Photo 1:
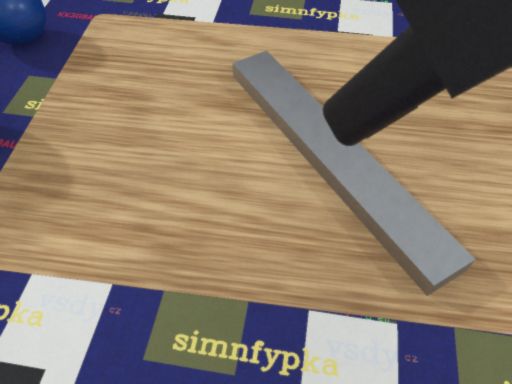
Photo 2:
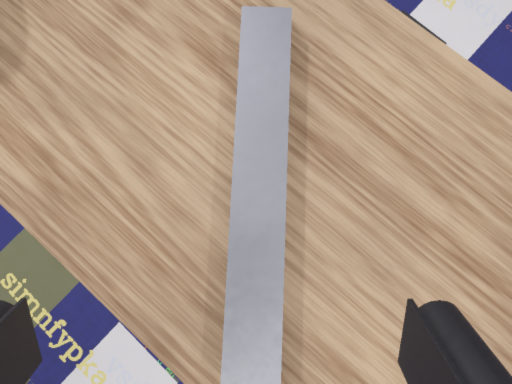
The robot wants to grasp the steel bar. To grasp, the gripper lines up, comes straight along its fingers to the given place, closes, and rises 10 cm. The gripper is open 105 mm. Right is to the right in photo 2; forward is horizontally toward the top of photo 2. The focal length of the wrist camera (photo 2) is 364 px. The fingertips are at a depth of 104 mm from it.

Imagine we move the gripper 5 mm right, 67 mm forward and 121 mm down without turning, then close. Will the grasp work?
Yes.
